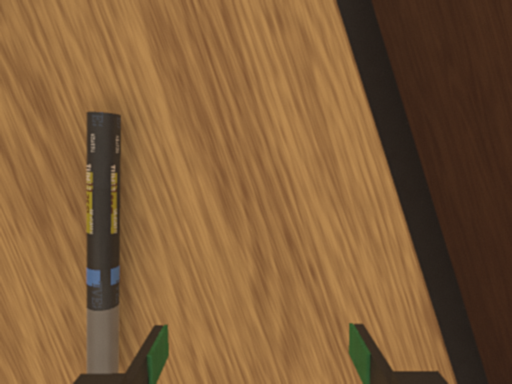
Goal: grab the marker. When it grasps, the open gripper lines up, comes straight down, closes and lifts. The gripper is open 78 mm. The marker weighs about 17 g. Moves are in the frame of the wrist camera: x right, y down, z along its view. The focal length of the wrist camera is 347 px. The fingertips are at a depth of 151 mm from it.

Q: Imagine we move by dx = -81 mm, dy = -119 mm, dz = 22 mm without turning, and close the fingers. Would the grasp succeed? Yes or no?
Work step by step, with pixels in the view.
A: Open fingertips: [17, 80] and [174, 79]
Their height above the table: 9 mm
Way in: clear.
Between the pads: nothing. They close 9 mm to the side of it.
Answer: No
